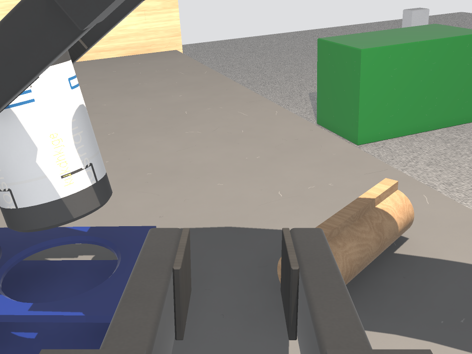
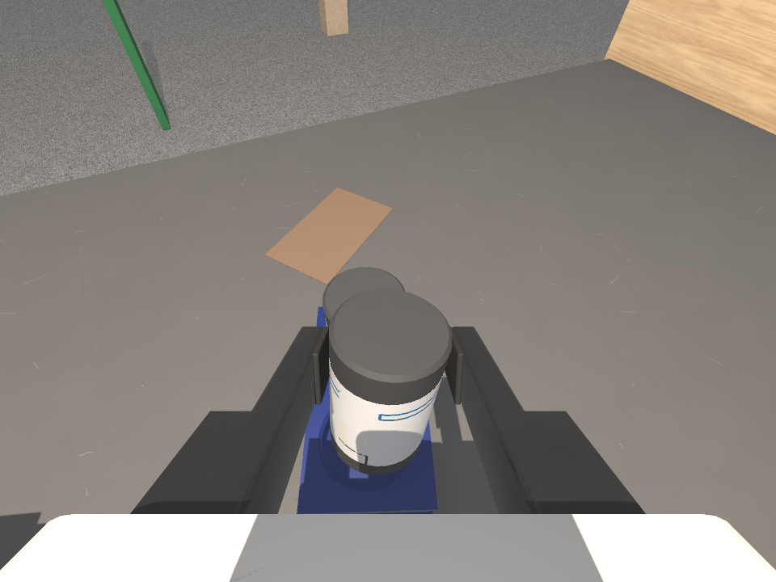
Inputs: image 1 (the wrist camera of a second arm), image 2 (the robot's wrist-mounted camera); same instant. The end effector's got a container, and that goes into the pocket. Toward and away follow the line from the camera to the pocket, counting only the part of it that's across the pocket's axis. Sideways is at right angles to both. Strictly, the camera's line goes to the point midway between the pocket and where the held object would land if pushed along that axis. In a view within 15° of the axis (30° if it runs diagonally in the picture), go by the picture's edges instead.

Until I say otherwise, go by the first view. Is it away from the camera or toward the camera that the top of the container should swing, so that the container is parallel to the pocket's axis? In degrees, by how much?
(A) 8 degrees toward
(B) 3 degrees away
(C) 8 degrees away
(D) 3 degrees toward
A
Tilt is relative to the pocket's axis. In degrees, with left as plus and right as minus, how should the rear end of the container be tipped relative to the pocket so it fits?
-7°
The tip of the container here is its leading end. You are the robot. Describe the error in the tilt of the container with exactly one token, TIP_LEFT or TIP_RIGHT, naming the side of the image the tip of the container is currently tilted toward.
TIP_RIGHT
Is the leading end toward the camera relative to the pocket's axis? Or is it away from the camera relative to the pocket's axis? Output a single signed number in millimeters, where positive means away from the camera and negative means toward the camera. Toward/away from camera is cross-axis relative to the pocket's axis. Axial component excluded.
3.8
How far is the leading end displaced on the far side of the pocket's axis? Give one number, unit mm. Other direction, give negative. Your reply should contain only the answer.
3.8
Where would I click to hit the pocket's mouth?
[59, 265]
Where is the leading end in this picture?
[62, 210]
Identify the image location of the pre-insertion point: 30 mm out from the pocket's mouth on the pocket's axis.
[48, 215]
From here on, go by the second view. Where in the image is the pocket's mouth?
[366, 437]
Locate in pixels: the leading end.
[376, 429]
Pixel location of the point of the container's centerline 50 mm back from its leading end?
[383, 380]
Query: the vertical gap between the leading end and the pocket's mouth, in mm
29.8 mm
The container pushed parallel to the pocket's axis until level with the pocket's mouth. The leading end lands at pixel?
[376, 444]
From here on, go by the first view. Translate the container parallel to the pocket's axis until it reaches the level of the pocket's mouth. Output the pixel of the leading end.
[72, 259]
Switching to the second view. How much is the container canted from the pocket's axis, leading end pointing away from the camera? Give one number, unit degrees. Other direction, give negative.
-10
